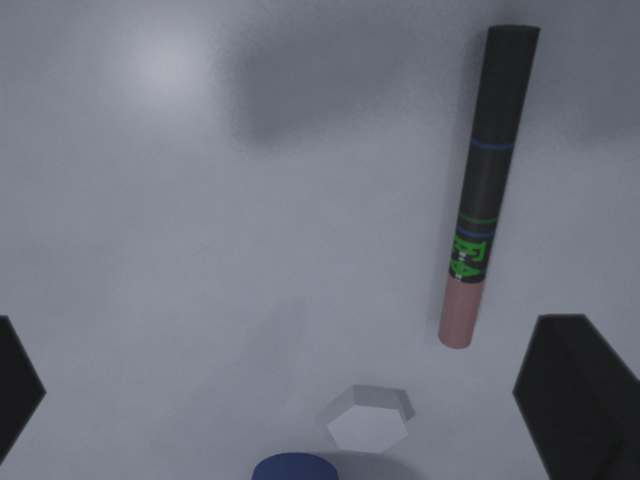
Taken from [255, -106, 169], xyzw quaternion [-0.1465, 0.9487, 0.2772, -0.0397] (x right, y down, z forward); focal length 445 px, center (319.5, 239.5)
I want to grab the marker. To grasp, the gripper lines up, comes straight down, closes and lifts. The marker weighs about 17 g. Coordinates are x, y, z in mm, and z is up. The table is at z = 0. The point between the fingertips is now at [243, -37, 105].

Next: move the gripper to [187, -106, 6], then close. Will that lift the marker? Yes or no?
Yes
